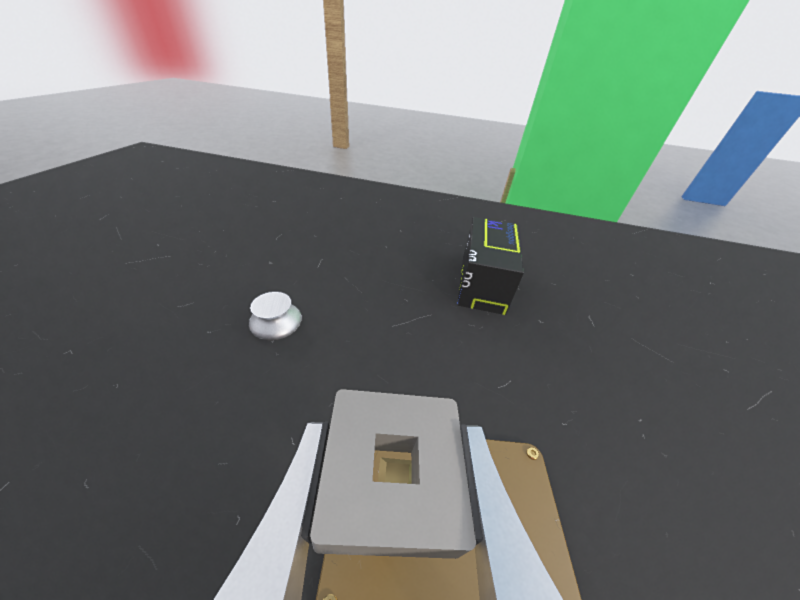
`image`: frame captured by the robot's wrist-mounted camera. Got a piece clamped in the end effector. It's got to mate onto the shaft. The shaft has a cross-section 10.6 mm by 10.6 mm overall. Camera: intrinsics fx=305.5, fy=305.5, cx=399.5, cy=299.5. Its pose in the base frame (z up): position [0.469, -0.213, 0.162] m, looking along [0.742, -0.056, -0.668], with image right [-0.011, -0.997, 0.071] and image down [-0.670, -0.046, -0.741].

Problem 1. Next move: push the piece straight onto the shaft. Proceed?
Not yet. Tilt the piece's upper end 4° left, pivoting on its bottom. Twist it 3° clockwise, as seen from its upper end. Move the piece 1.8 mm right and 1.0 mm away from the camera. Then guide it straight on.
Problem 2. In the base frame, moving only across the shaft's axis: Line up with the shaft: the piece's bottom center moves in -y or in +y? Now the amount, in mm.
-y, 1.9 mm
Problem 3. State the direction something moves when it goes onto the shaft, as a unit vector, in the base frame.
[0.00, 0.00, -1.00]
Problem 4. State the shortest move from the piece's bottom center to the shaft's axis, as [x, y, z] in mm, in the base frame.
[0.7, -1.9, 0.0]
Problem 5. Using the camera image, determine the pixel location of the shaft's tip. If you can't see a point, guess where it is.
(397, 476)
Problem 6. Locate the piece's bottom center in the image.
(391, 473)
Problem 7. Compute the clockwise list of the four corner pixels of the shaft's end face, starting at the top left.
(386, 462), (409, 464), (408, 490), (384, 488)
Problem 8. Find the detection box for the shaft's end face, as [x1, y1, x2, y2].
[384, 462, 409, 490]
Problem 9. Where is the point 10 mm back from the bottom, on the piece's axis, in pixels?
(396, 459)
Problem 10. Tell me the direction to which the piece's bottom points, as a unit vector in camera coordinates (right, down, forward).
[-0.15, 0.73, 0.67]
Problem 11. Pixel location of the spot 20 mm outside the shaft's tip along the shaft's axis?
(402, 446)
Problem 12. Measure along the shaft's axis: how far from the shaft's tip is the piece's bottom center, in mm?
4.3 mm
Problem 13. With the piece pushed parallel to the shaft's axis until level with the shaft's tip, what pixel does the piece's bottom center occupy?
(390, 478)
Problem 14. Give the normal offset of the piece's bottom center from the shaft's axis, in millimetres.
2.1 mm
